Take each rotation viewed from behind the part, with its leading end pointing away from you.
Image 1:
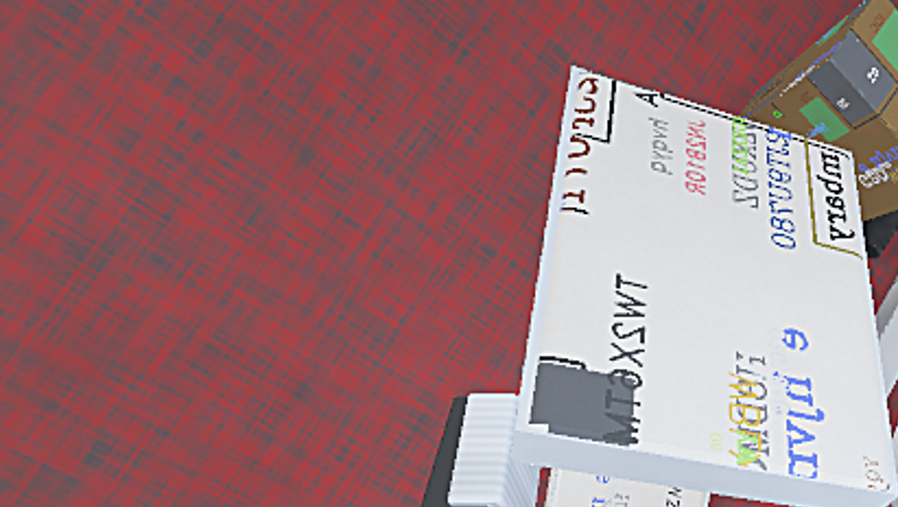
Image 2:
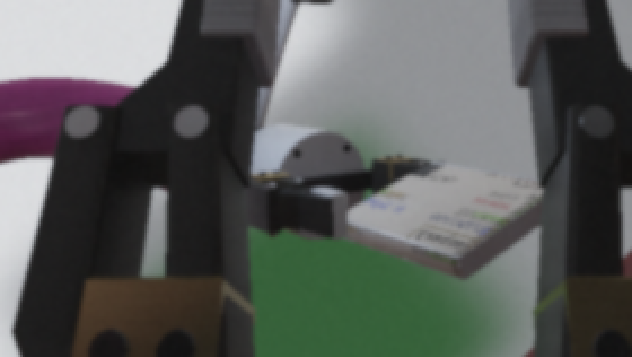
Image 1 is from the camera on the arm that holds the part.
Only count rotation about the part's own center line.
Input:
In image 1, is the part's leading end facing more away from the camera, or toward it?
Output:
Away
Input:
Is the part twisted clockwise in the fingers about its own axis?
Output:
Yes
